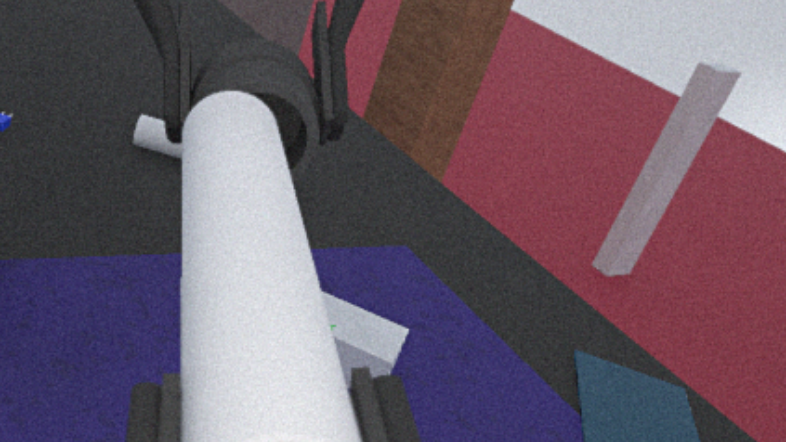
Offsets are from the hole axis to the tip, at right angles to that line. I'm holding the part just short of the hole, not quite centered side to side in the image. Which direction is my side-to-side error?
Leftward.
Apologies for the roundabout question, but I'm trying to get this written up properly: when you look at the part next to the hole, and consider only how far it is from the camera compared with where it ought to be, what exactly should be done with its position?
Move it farther from the camera
